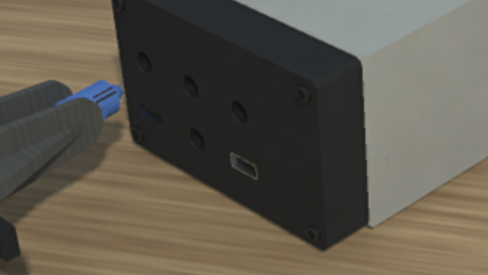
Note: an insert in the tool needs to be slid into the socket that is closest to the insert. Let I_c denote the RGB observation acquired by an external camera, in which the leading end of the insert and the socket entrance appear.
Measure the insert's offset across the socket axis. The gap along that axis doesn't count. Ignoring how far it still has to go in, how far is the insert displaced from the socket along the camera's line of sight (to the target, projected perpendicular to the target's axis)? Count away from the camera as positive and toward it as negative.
-2 mm

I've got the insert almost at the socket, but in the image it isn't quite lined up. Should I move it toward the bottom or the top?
top

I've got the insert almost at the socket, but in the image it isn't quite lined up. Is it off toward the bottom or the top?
bottom

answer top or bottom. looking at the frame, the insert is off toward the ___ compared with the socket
bottom
